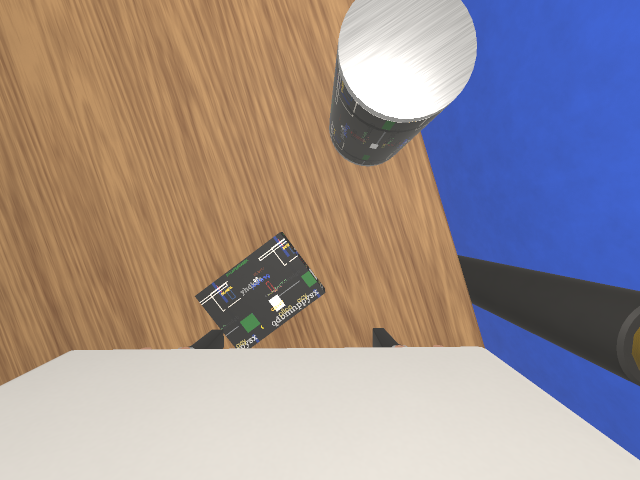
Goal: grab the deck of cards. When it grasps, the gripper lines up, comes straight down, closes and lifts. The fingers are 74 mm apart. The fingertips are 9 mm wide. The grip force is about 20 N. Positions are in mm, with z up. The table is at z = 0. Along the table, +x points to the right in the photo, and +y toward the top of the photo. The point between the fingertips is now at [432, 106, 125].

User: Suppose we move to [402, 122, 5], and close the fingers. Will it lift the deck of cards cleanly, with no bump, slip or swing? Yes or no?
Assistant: No

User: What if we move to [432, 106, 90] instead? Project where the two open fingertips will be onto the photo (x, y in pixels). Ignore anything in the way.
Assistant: [243, 314] and [360, 313]

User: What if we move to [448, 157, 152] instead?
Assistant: [238, 236] and [428, 235]

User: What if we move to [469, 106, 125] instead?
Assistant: [297, 338] and [444, 337]

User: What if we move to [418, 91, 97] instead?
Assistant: [217, 343] and [338, 342]
